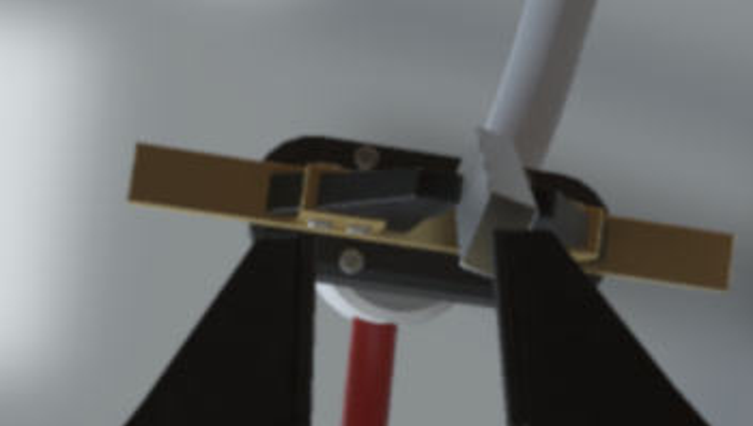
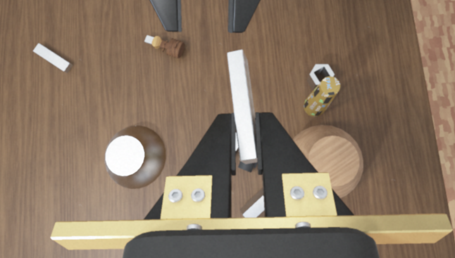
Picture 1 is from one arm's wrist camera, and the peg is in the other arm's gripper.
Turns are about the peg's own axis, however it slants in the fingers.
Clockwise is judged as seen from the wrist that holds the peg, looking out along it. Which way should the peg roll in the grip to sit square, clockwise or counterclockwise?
clockwise

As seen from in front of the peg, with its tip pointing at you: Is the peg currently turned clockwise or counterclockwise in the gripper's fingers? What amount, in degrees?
11° clockwise

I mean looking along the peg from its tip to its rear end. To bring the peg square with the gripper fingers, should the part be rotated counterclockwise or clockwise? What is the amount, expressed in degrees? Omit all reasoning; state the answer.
11° counterclockwise
